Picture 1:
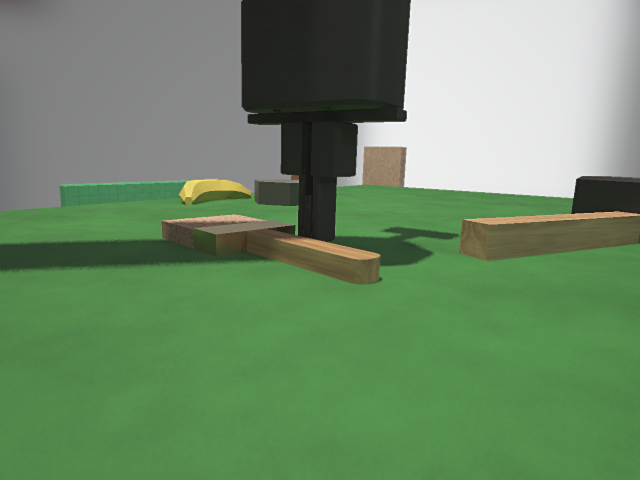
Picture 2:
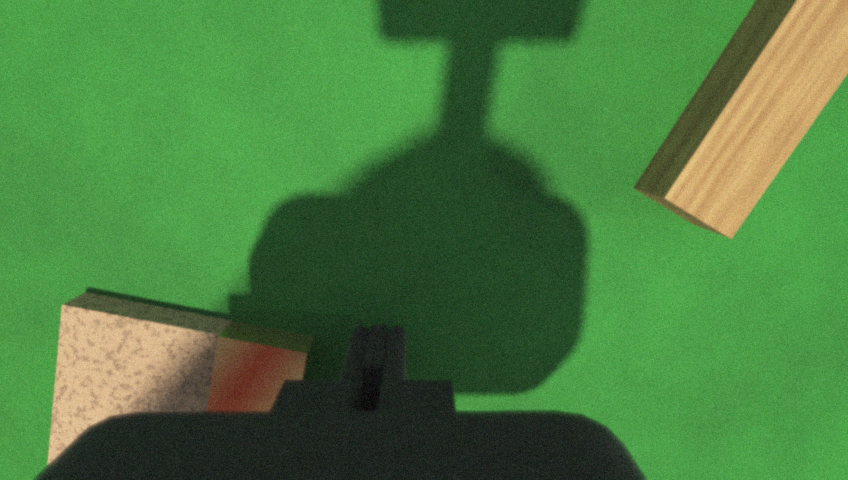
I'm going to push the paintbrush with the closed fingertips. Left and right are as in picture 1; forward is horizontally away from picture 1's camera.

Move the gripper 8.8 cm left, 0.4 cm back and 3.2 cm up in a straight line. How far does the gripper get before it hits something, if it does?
About 1.3 cm
